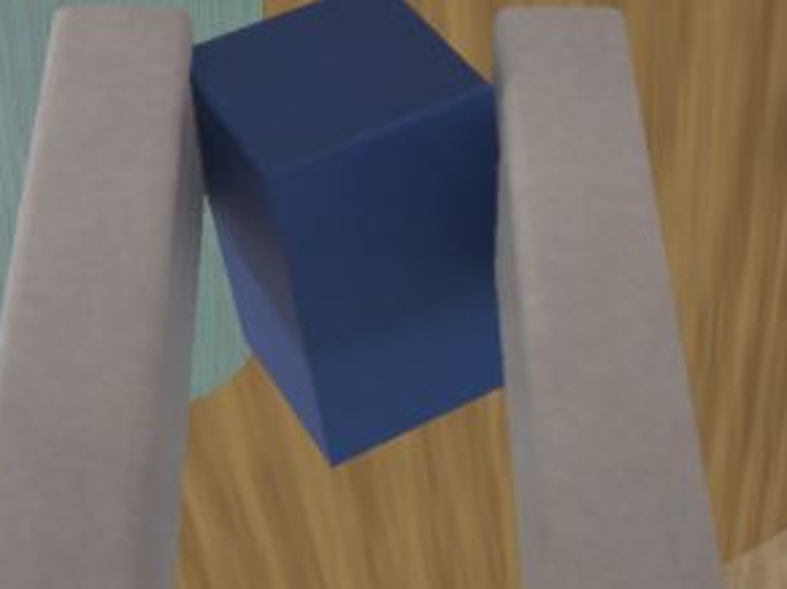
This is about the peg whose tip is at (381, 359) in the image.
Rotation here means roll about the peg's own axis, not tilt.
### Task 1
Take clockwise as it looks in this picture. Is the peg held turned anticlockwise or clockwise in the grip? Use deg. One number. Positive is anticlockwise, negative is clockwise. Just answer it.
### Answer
+26
